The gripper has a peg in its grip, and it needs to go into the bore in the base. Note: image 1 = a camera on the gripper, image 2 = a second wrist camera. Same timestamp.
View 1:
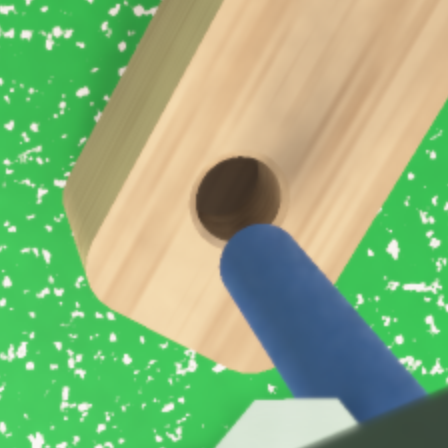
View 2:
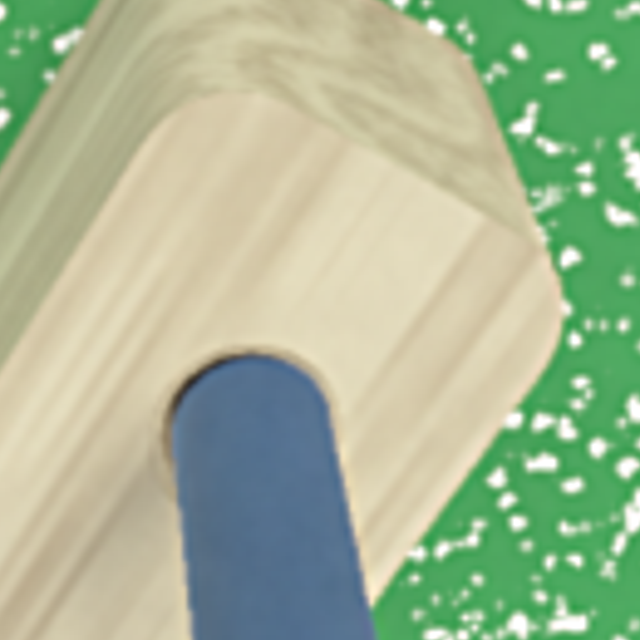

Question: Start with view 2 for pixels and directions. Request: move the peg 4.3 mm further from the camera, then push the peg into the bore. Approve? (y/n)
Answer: Yes. It's already straight, so go ahead.
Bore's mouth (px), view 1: [239, 201]
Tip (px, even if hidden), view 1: [258, 263]
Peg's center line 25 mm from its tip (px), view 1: [306, 327]
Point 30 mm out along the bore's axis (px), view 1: [292, 265]
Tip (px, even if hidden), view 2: [250, 429]
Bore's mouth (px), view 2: [244, 436]
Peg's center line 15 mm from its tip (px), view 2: [267, 542]
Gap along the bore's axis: 10.1 mm
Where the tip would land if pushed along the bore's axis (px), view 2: [240, 361]
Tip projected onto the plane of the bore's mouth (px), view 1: [243, 241]

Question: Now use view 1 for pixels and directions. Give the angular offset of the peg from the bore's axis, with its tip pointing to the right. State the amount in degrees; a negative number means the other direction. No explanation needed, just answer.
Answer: 0

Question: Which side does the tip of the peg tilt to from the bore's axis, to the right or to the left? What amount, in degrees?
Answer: 0°
